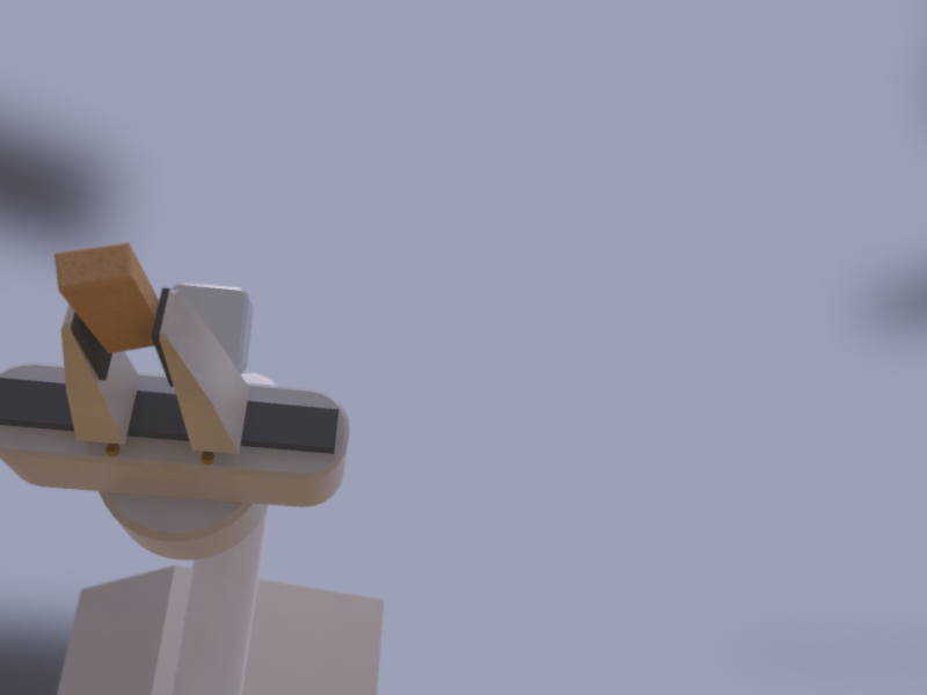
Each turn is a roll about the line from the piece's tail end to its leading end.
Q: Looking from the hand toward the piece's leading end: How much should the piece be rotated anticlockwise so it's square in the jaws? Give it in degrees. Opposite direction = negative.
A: 17

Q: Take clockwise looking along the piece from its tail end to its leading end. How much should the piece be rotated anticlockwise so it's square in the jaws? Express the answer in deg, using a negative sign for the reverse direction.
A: 17
